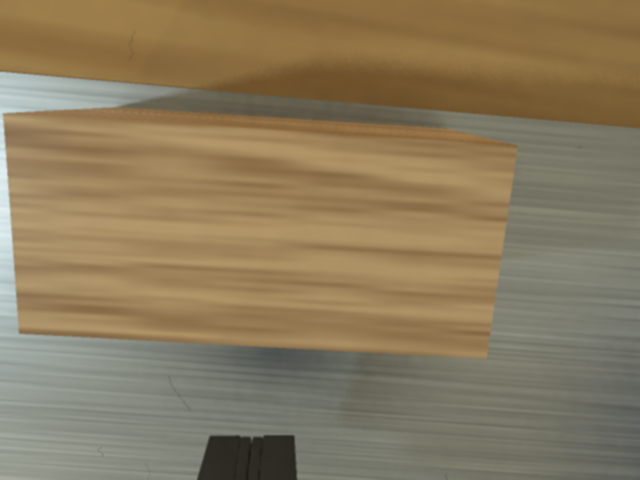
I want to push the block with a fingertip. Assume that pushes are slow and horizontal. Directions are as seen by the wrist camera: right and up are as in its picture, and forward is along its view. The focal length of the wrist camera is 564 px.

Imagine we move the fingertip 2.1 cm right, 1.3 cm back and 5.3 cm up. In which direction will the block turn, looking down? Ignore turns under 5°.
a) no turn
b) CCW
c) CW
b
